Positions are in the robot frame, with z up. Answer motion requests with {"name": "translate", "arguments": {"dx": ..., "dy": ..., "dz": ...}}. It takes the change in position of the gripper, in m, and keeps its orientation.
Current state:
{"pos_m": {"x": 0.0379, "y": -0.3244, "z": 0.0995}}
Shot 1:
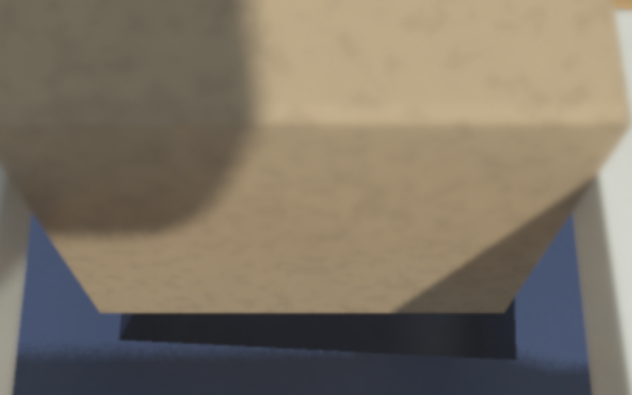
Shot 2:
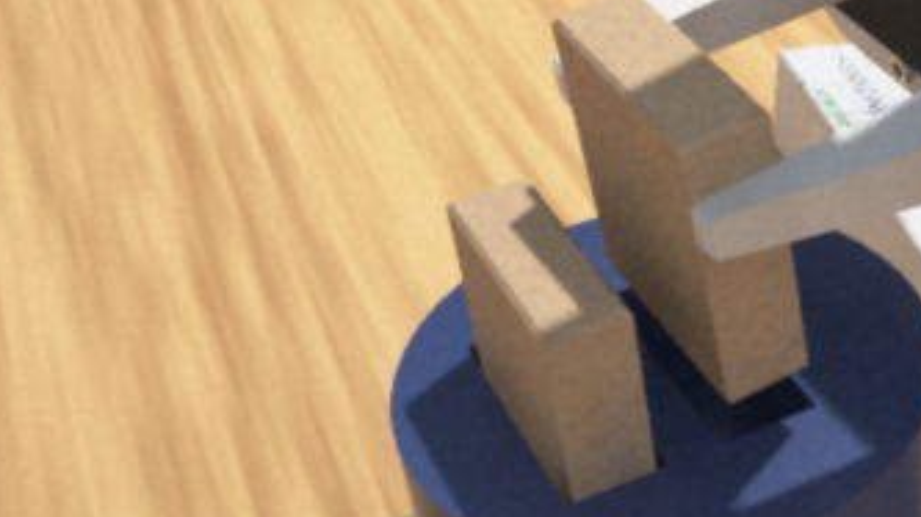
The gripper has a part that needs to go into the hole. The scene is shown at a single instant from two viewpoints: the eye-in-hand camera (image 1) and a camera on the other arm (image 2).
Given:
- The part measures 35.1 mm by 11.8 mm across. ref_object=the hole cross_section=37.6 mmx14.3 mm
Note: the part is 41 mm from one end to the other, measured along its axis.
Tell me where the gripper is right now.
{"x": 0.0379, "y": -0.3244, "z": 0.0995}
